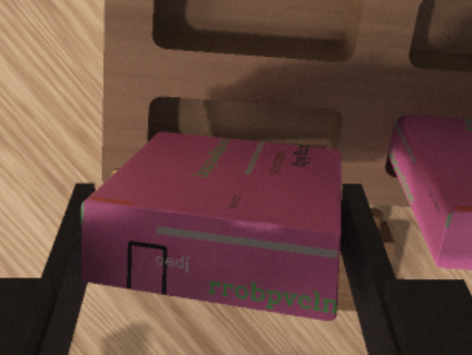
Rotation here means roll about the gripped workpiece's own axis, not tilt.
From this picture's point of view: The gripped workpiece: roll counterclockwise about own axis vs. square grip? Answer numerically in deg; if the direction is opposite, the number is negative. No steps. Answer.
-1.9
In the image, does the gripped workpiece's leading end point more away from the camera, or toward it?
Away
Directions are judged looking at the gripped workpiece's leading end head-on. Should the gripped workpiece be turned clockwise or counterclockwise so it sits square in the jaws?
Clockwise
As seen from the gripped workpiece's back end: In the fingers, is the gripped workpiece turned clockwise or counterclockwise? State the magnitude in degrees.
1.9 degrees clockwise
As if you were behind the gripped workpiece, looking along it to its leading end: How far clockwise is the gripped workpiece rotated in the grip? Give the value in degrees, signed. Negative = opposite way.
1.9
